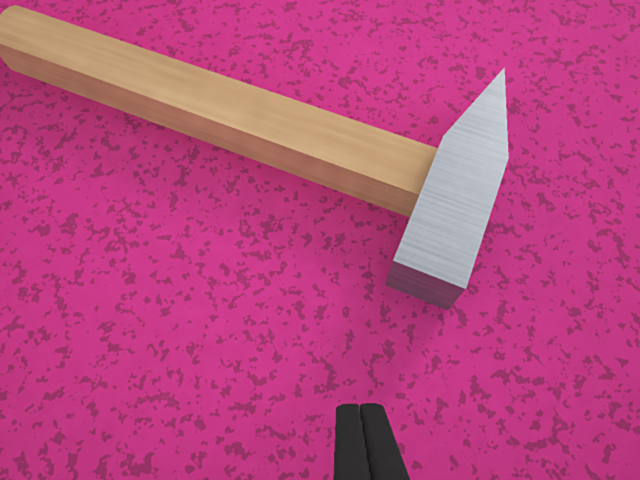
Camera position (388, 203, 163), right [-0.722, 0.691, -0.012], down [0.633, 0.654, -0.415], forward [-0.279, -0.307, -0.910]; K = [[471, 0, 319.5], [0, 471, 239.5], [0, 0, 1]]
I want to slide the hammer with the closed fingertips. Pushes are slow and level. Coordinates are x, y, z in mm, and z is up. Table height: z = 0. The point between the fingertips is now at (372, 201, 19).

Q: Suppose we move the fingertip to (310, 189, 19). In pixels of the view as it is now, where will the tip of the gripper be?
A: (463, 244)

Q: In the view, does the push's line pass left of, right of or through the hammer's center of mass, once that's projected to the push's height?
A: Right of it

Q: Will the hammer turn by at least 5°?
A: Yes.

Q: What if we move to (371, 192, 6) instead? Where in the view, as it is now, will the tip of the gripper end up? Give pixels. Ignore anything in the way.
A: (339, 387)

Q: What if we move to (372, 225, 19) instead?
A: (421, 474)

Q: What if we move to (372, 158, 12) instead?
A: (264, 310)

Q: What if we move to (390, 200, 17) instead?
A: (313, 450)

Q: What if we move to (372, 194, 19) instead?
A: (340, 388)

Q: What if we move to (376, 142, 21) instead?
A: (220, 274)
